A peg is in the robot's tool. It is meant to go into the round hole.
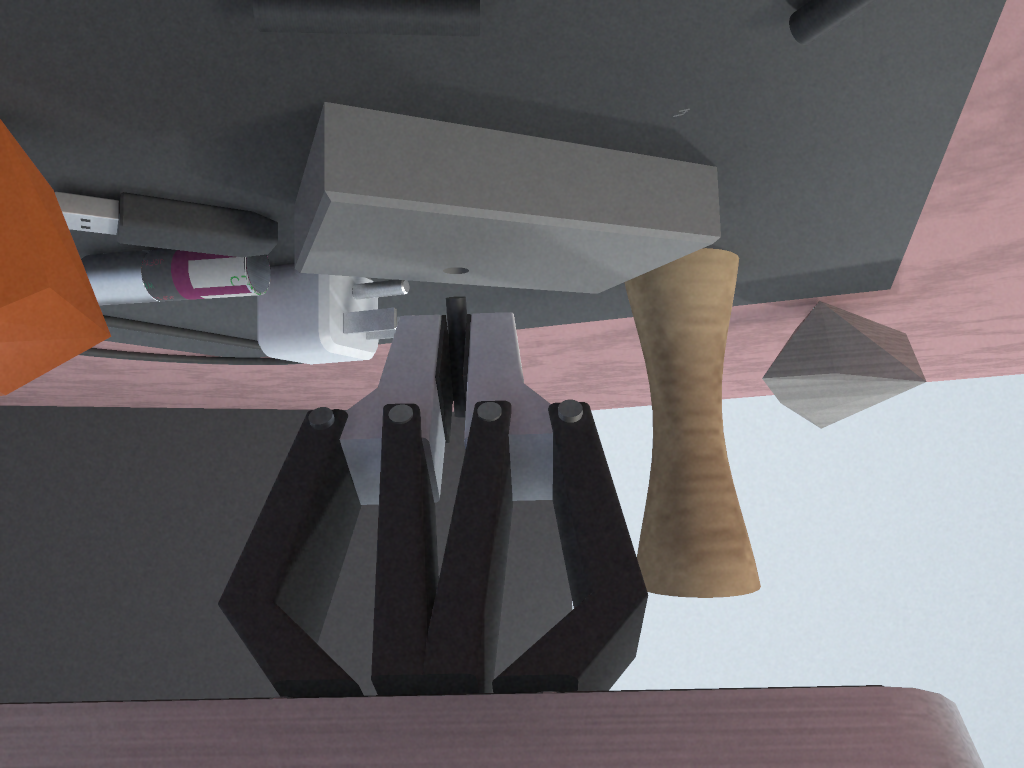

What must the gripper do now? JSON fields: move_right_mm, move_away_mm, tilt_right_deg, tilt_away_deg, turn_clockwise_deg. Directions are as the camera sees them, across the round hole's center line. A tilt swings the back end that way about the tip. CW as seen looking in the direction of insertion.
{"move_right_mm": 0.2, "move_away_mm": 2.3, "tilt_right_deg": -3, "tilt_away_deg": -18, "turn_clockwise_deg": 0}
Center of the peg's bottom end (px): [455, 297]
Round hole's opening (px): [456, 270]
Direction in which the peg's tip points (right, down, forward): [-0.05, -0.97, -0.22]
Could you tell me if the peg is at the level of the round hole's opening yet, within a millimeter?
No
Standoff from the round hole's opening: 6.9 mm
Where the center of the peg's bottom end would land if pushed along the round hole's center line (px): [455, 268]
